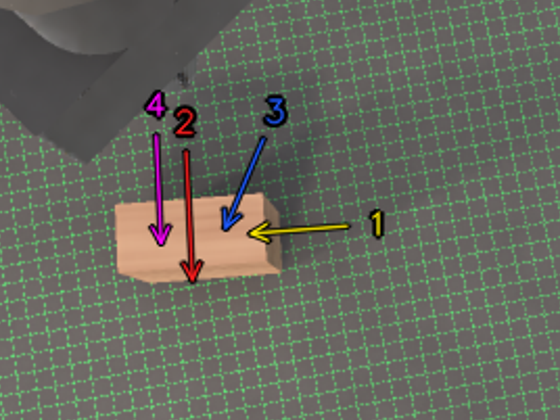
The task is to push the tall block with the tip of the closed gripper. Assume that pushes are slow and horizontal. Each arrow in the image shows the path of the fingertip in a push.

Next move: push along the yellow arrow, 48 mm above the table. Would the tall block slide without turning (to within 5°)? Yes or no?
Yes
